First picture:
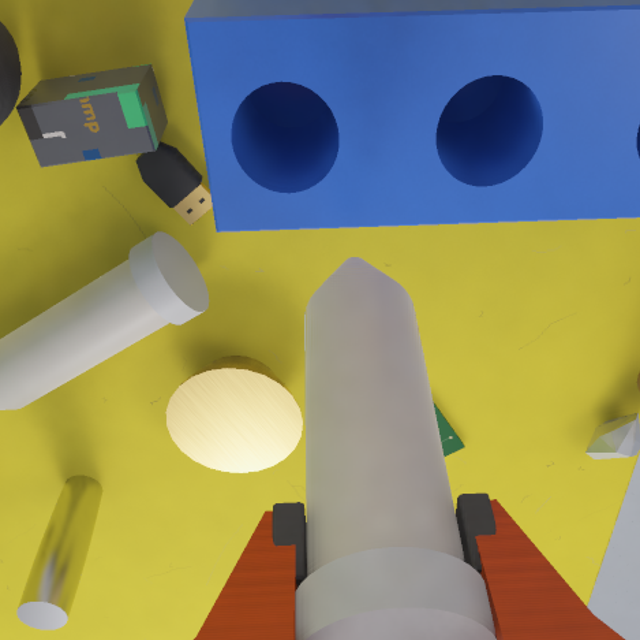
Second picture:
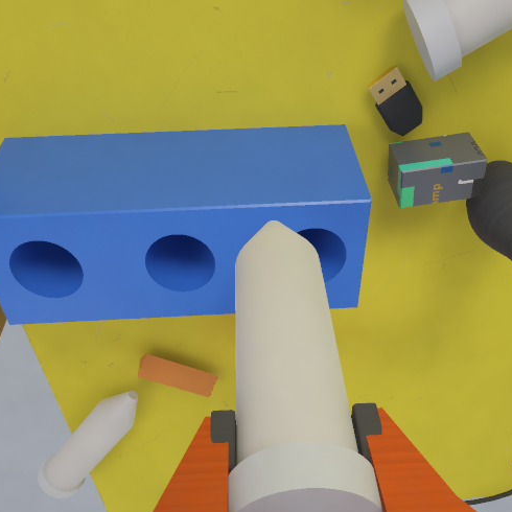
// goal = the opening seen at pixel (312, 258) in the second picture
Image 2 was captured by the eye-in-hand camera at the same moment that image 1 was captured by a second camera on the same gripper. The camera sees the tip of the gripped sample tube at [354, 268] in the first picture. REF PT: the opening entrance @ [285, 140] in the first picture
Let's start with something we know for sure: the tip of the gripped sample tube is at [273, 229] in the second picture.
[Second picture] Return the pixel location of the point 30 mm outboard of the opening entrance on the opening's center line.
[321, 305]
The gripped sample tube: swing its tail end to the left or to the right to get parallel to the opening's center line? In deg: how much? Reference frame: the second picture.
0°
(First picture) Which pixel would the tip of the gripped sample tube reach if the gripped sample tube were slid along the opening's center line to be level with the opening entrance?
[351, 235]
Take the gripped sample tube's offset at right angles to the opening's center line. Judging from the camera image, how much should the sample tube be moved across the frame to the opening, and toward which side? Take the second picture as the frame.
13 mm toward the right
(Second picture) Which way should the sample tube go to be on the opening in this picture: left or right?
right
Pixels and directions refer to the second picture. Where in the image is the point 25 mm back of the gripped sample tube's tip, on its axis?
[277, 269]
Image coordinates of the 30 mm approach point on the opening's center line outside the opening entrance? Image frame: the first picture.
[282, 186]
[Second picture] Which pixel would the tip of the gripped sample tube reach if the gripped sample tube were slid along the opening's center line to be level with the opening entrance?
[270, 200]
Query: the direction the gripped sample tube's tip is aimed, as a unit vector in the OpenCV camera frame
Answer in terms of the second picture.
[-0.05, -0.71, 0.71]
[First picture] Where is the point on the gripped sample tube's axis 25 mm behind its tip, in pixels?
[359, 321]
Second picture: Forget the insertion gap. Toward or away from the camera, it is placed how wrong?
Too much toward the camera
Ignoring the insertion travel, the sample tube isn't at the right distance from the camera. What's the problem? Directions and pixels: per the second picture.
It's too close to the camera.
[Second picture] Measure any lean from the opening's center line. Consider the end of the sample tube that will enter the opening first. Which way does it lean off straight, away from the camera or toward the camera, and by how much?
Away from the camera, 2°
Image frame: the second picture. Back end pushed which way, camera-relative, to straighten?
Away from the camera.
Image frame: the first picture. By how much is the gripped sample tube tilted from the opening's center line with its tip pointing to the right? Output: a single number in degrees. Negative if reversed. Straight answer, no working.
-1
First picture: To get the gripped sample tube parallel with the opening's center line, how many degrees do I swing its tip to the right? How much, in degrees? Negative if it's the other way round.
1
